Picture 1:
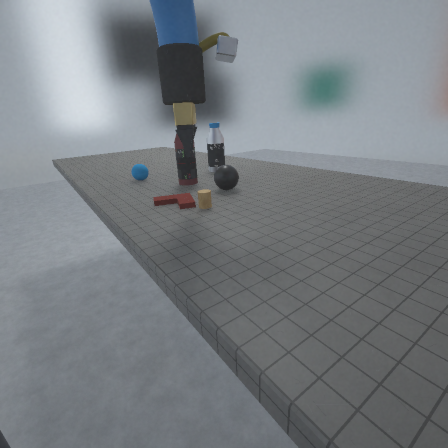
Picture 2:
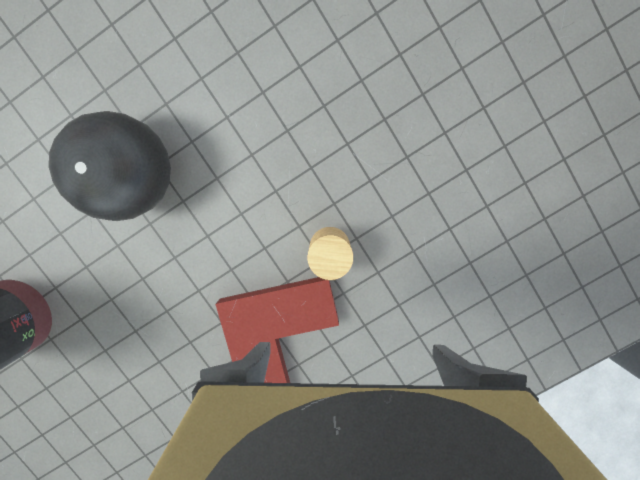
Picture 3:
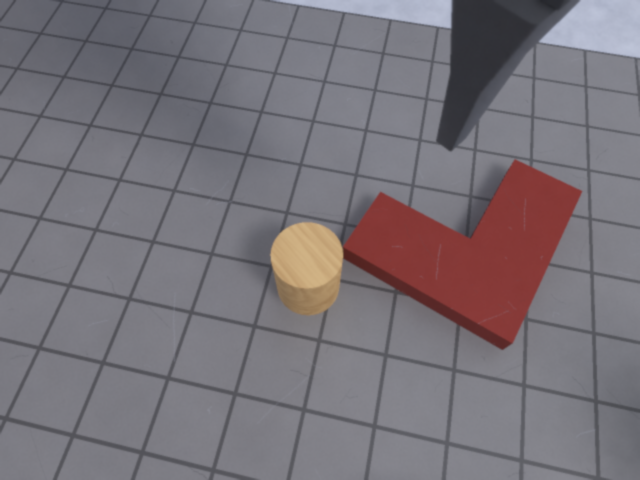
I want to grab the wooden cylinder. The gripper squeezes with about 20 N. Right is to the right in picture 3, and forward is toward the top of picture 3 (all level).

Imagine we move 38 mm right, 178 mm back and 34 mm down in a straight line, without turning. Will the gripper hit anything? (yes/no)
no
